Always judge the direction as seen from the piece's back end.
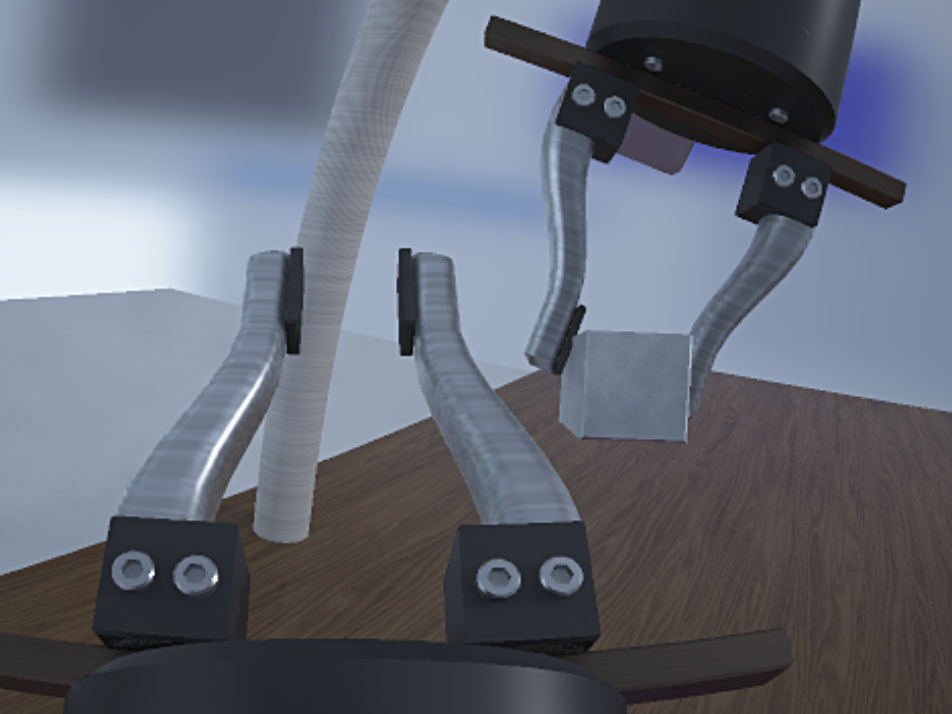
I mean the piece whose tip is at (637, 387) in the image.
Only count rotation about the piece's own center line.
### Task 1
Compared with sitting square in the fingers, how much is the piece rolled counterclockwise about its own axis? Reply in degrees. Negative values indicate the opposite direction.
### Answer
-18
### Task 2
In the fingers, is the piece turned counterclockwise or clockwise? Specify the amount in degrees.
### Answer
clockwise, 18°
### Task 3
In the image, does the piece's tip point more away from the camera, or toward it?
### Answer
toward
